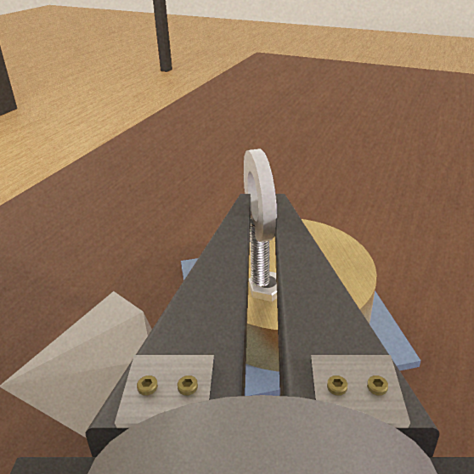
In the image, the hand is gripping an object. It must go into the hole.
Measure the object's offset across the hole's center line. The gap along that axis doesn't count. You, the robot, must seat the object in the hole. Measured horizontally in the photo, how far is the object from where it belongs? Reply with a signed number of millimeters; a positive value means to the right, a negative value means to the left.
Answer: -2.8 mm
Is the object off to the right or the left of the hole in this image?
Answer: The left
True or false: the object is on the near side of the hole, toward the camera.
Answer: True
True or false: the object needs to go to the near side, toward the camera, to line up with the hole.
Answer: False
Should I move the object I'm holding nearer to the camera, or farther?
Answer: I should move it farther.
